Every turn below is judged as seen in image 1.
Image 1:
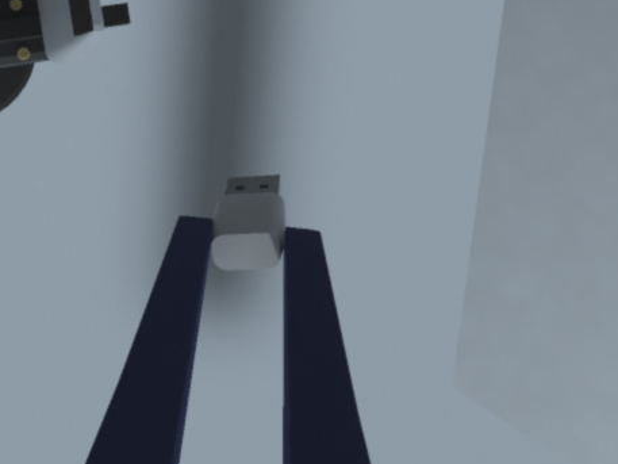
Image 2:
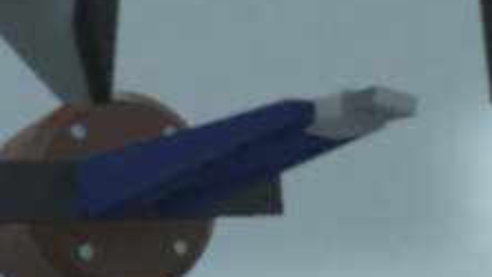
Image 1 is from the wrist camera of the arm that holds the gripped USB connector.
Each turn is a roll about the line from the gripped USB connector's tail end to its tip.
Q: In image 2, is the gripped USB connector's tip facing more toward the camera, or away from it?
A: Toward

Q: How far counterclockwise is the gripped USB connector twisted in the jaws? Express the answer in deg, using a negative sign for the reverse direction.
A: 11
